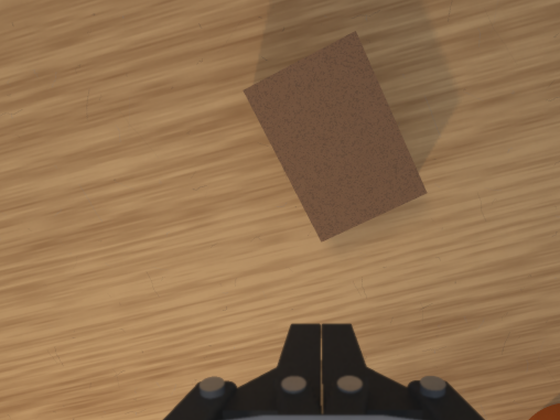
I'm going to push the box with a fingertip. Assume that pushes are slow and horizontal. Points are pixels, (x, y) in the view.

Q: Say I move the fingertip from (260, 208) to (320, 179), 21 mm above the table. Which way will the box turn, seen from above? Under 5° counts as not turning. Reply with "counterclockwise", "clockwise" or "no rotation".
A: counterclockwise
